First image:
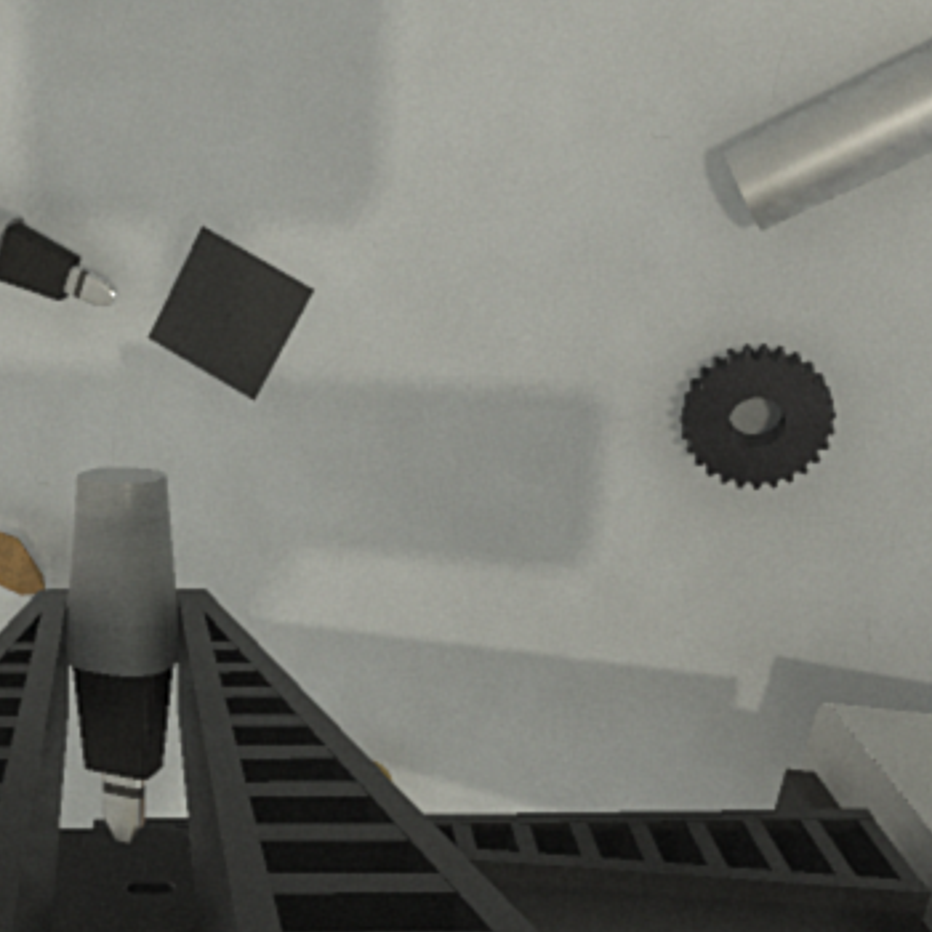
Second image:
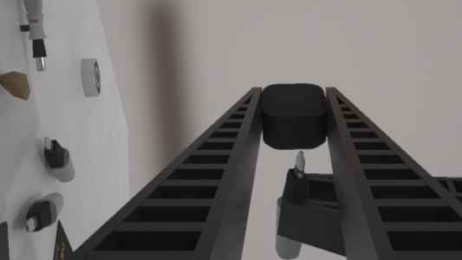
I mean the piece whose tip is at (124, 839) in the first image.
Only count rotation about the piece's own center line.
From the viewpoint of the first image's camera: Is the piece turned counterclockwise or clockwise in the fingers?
Clockwise
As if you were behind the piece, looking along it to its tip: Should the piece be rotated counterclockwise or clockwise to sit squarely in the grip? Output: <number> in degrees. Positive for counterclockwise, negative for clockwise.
27
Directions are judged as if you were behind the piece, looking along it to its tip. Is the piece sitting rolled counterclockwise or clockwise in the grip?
Clockwise
